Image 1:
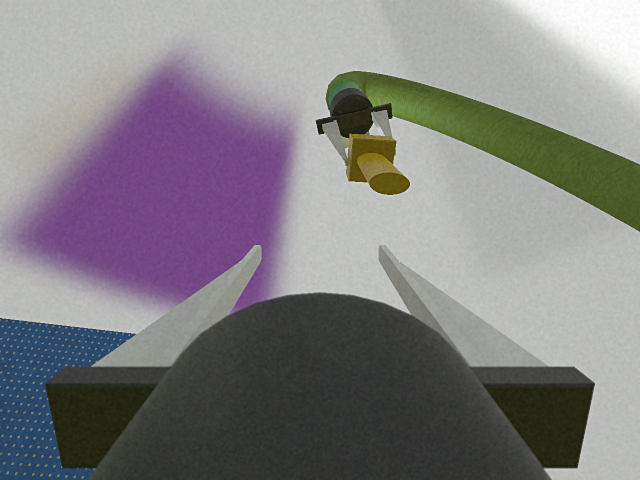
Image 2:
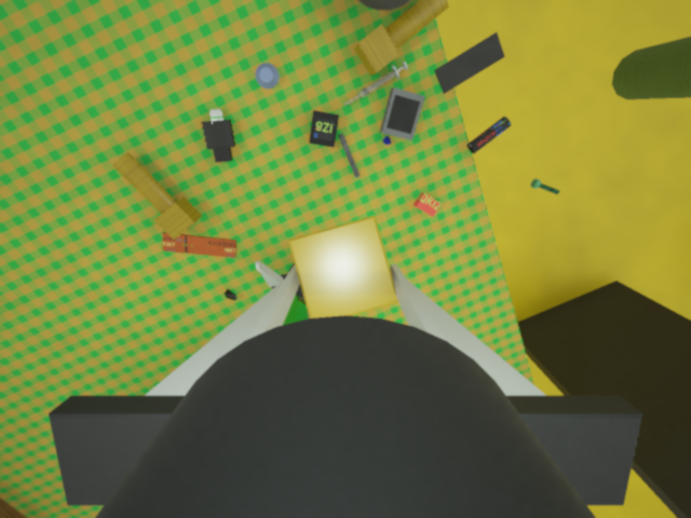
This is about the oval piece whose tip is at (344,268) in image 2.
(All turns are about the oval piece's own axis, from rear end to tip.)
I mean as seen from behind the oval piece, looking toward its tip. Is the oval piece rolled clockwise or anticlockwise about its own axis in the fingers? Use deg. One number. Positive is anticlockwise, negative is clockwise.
+16

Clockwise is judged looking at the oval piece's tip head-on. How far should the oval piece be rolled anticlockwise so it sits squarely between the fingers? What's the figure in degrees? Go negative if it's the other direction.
+16
